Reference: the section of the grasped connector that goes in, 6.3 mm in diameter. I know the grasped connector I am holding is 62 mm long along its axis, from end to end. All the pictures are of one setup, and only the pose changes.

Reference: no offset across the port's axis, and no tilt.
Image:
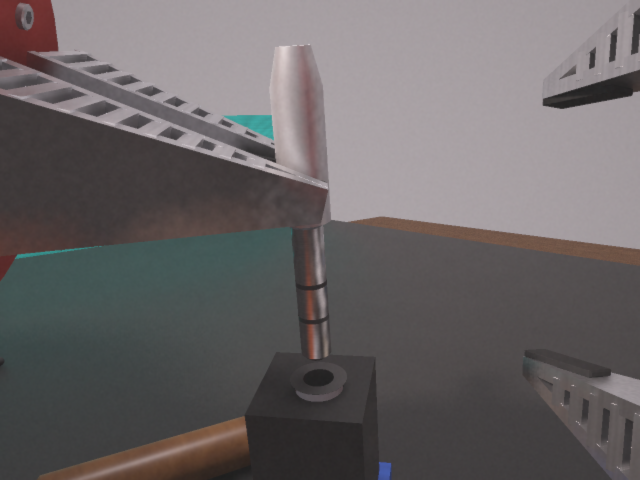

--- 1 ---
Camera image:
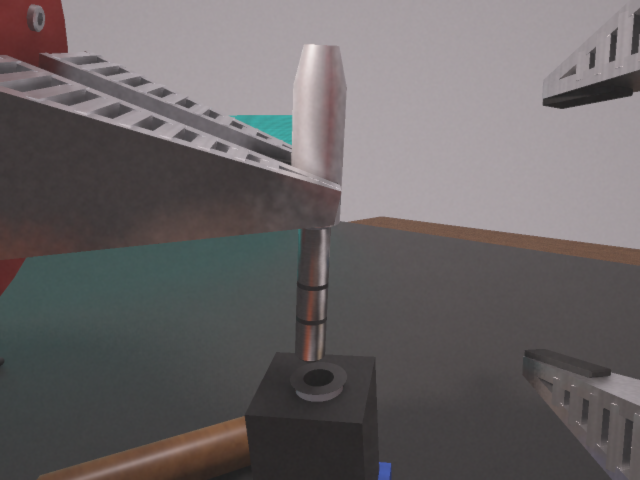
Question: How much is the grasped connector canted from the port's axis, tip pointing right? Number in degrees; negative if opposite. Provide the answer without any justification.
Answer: -6
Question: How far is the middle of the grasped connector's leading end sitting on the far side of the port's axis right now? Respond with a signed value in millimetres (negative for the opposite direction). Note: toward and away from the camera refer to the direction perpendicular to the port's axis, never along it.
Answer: -0.8

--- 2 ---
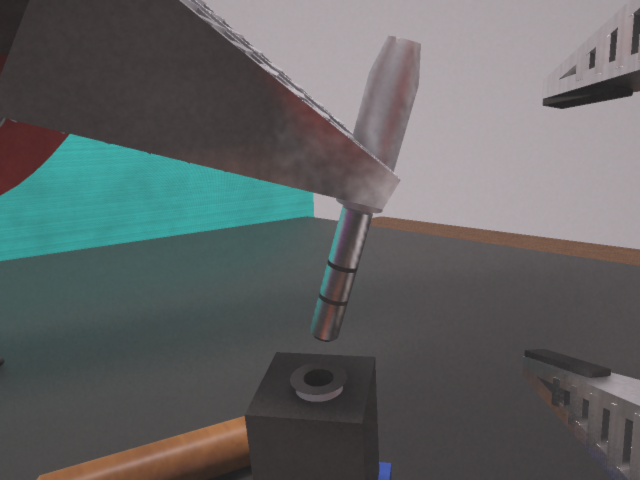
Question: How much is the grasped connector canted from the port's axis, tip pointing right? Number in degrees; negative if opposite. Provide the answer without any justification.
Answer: -18
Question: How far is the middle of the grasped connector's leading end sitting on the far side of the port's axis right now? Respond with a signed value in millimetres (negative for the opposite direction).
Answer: 3.1

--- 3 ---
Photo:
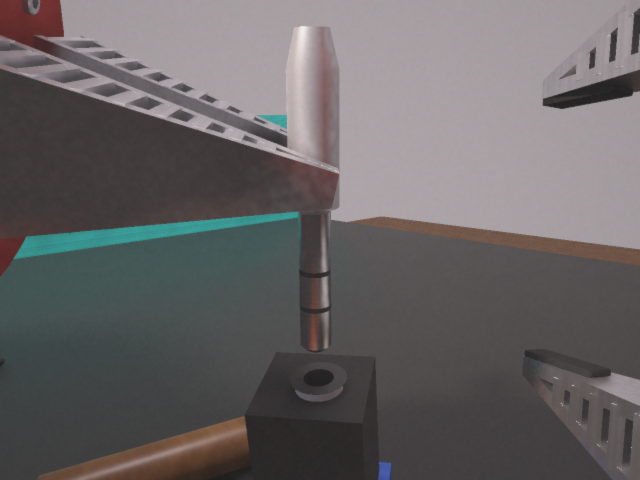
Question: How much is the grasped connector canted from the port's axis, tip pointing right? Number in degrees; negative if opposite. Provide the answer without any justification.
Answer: -3
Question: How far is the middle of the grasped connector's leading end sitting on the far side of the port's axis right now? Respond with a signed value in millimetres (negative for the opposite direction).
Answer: -1.8

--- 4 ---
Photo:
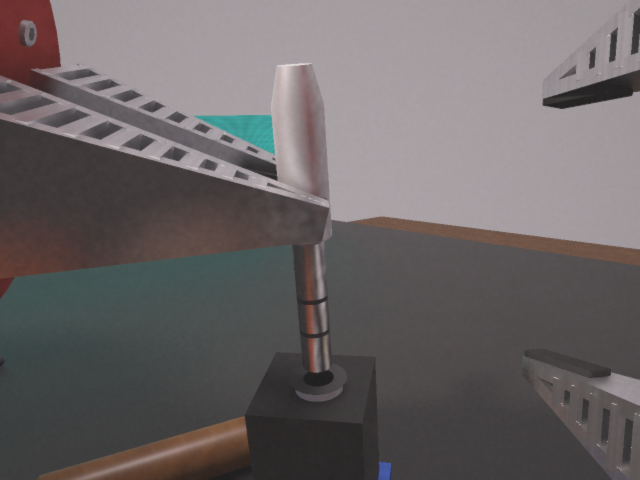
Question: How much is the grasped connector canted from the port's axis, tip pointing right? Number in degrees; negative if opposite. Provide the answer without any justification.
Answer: 0
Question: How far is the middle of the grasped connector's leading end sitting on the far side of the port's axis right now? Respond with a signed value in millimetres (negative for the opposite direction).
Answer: 0.0

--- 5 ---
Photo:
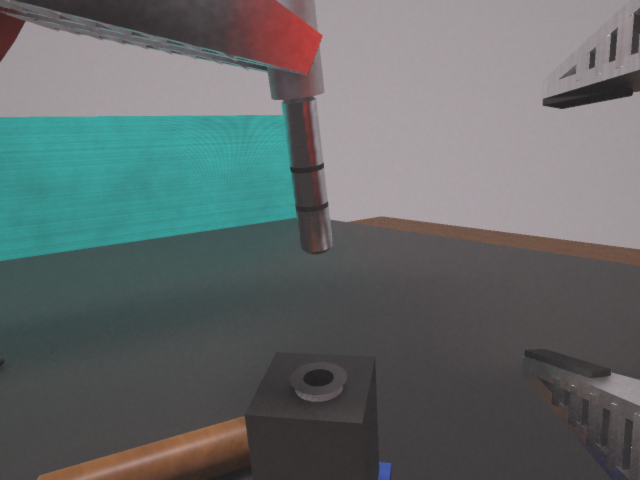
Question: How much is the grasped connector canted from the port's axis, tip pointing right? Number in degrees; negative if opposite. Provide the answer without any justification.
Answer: 3

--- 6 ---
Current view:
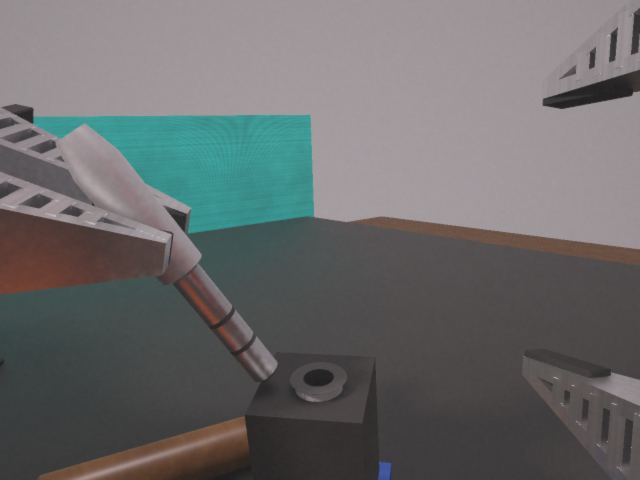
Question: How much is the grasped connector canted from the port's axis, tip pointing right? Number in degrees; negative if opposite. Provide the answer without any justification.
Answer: 29
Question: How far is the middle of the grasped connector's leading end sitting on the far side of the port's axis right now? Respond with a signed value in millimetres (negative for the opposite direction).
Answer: 1.8

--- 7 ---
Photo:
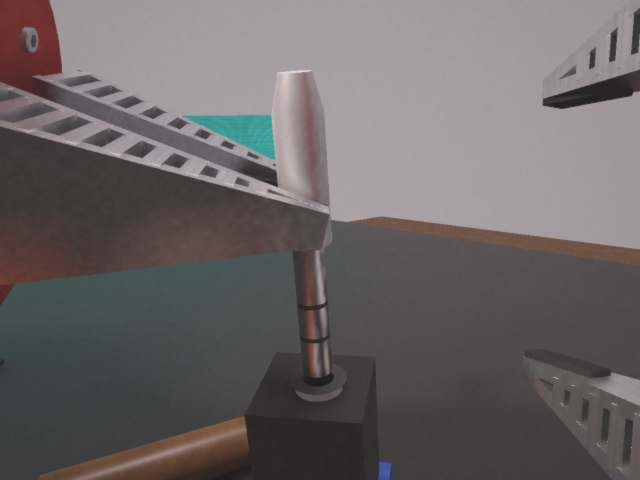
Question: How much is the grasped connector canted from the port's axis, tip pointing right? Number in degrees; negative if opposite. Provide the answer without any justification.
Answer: 0
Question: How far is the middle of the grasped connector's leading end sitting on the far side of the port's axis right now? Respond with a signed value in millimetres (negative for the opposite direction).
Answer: 0.0
